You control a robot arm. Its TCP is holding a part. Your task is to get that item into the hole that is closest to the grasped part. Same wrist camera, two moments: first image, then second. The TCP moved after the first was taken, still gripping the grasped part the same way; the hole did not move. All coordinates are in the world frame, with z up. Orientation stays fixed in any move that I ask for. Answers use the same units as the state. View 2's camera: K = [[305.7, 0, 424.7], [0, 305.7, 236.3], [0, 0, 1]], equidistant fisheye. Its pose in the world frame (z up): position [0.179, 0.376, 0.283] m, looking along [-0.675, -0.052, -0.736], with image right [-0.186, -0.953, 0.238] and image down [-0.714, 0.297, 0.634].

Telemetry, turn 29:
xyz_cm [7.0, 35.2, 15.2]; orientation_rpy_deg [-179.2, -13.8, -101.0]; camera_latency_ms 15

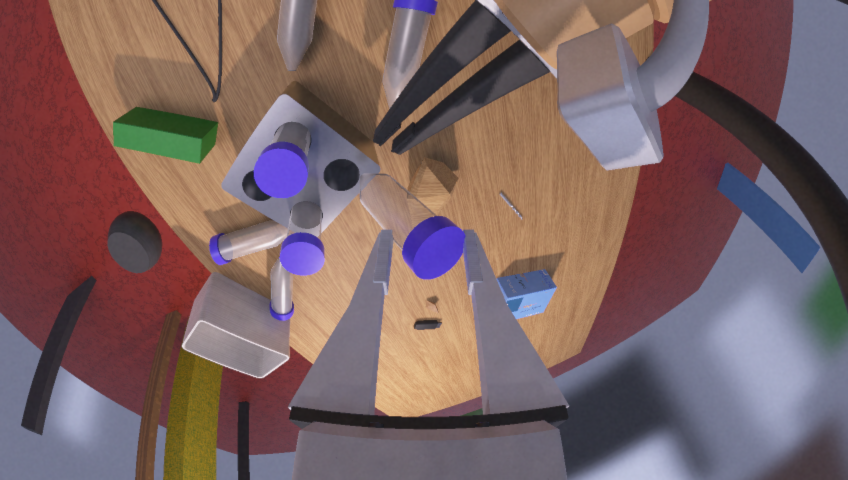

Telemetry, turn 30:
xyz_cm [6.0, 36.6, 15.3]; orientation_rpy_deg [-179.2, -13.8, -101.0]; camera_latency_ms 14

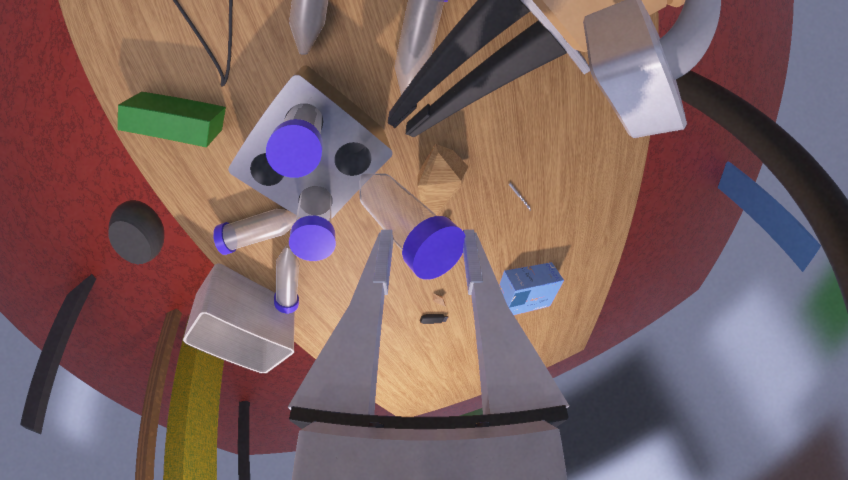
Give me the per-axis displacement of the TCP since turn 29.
[-1.0, 1.4, 0.1]

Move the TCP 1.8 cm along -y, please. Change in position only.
[0.0, -1.8, 0.0]

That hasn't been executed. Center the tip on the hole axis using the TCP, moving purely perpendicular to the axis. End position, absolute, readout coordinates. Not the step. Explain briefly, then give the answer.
Now at [6.0, 36.6, 15.3]
Move by [0.9, 0.5, 0.0]
x: 6.0 + 0.9 = 6.9
y: 36.6 + 0.5 = 37.1
z: 15.3 + 0.0 = 15.3
Answer: [6.9, 37.1, 15.3]
